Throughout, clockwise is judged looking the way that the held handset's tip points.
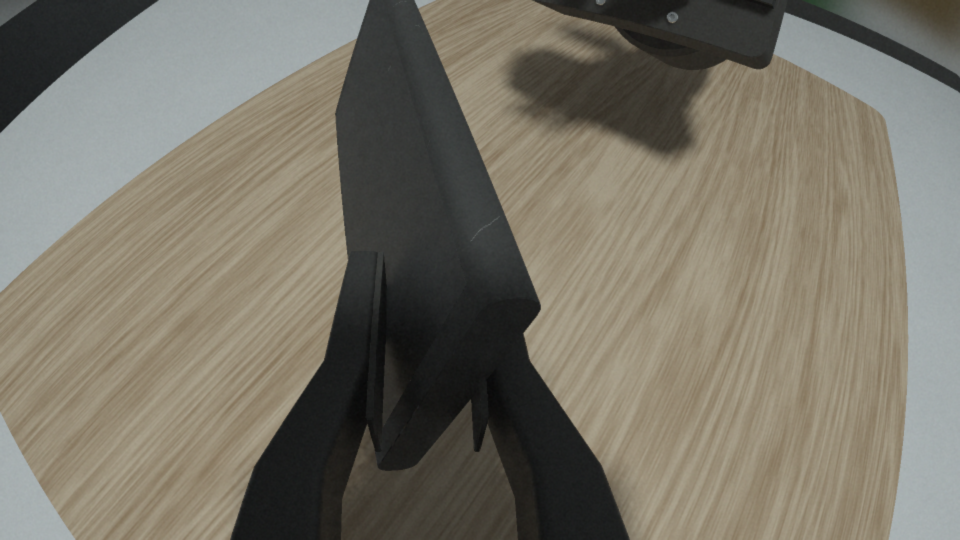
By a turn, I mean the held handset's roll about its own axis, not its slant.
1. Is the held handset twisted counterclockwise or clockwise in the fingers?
clockwise

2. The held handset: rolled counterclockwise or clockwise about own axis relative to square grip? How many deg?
18 deg clockwise
